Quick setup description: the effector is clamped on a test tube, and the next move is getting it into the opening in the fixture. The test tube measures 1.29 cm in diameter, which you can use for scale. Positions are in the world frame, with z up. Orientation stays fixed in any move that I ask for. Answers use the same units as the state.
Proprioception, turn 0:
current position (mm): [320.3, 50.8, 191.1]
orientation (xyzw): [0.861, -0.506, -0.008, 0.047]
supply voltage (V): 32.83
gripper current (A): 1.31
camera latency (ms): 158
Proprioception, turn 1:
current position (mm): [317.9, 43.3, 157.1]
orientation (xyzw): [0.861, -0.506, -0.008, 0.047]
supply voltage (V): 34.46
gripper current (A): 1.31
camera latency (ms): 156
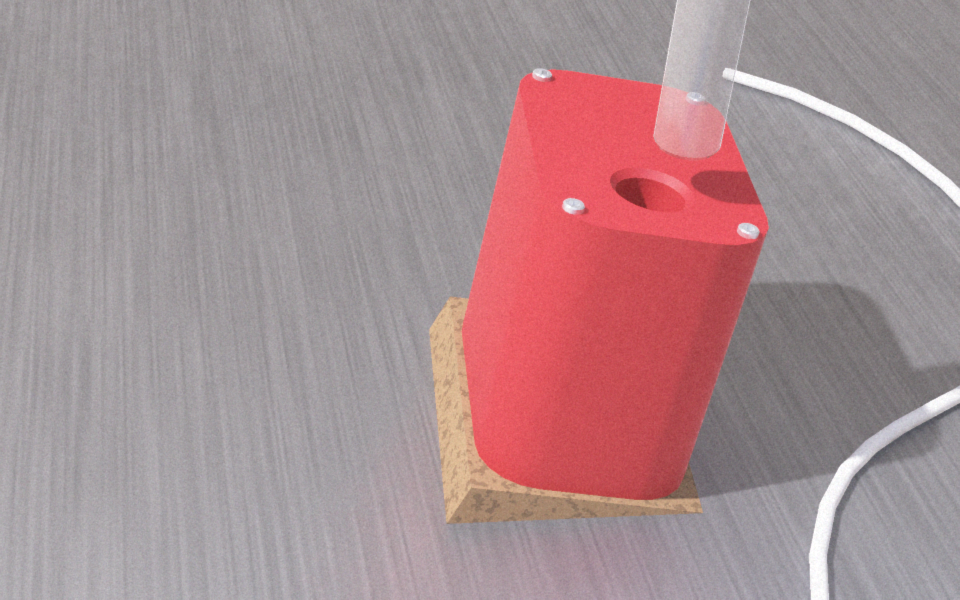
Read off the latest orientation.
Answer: [0.861, -0.506, -0.008, 0.047]
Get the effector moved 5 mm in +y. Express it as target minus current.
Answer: [0.0, 5.0, 0.0]
